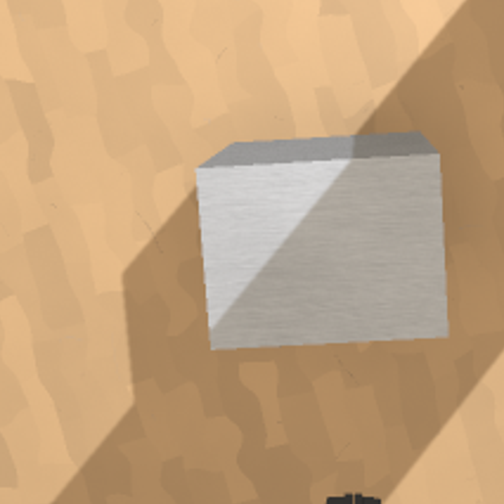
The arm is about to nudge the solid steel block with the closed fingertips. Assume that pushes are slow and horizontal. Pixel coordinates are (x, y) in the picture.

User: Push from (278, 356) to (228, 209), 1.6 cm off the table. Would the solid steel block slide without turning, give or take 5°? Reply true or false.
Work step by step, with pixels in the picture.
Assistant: In the picture, it goes mostly up.
The center of mass is at (327, 227). Projected to the push's height, it's at (329, 216).
The push's line passes left of the center of mass.
Pushing up, left of the center of mass, turns it clockwise.
Answer: false
